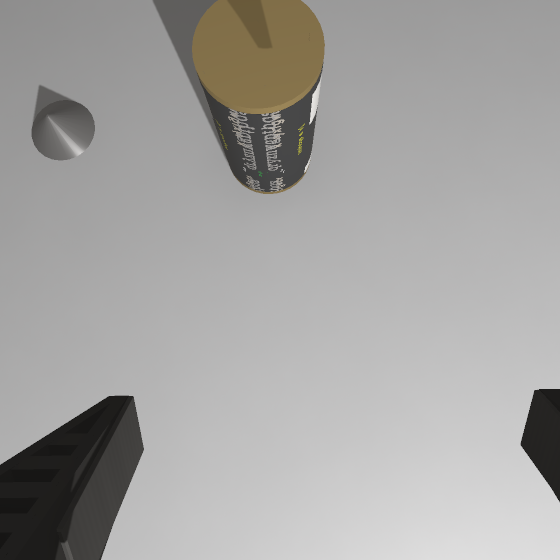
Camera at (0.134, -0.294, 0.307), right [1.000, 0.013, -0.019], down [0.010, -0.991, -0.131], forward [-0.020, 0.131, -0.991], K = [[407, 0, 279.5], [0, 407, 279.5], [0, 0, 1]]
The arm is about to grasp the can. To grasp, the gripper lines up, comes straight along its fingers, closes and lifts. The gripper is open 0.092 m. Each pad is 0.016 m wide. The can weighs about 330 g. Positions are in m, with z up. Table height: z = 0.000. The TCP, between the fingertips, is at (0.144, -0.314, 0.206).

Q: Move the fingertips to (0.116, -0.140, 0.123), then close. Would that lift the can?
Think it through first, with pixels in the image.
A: Open fingertips: (162, 25) and (347, 20)
Their height above the table: 0.123 m
Way in: clear.
The fingers overlap it by 0.004 m from their tips.
Width at the pads: 0.064 m
Once gripped, the pads press on it about 5° from head-on.
Weight: about 330 g
Center of mass: (265, 112)
The pads can hold that.
Answer: Yes.
